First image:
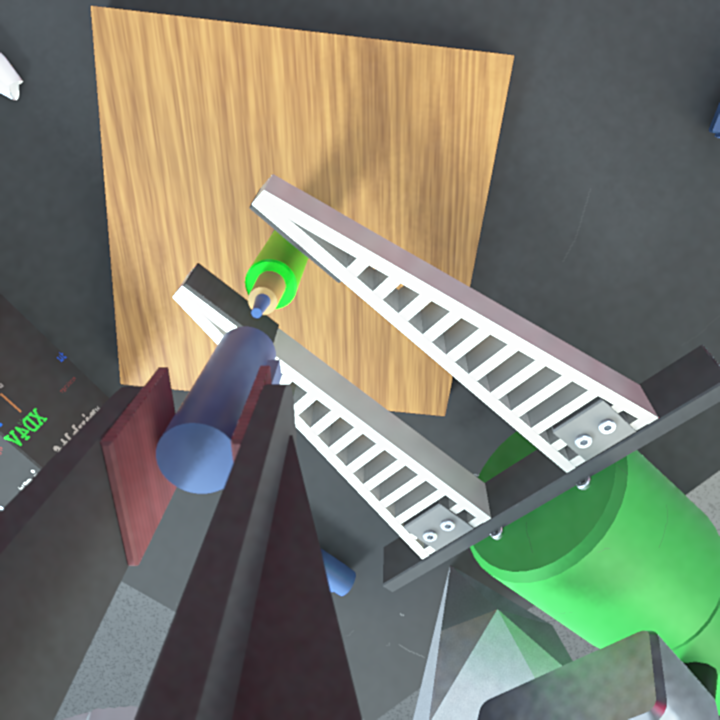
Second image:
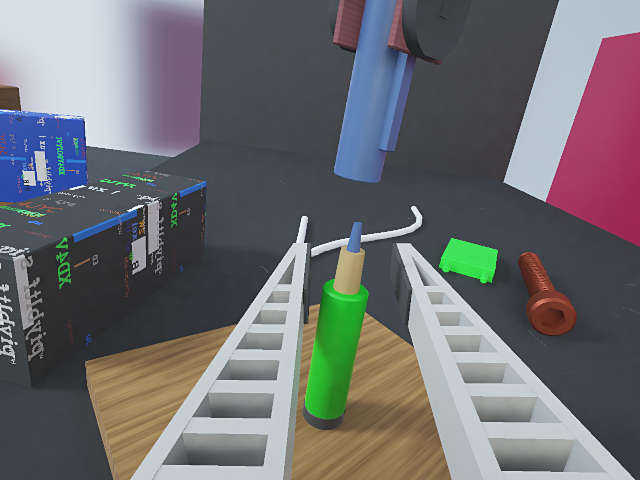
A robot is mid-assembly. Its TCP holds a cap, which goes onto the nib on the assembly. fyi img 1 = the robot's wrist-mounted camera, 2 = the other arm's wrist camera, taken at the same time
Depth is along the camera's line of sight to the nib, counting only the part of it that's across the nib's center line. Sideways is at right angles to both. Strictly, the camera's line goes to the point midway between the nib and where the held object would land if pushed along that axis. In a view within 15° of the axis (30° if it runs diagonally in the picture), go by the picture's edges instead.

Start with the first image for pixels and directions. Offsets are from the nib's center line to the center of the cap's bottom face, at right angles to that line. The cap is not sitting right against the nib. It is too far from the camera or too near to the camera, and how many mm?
Too far from the camera, by 4 mm.

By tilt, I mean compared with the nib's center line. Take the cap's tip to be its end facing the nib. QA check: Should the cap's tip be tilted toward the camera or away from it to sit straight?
The tip should be tilted 2° toward the camera.

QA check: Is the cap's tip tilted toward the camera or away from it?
The tip is tilted 2° away from the camera.

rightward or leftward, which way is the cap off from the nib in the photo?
rightward

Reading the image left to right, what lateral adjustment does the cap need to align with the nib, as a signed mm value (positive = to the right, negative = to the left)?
-2 mm

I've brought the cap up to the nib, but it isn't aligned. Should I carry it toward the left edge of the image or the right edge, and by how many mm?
The left edge, 2 mm
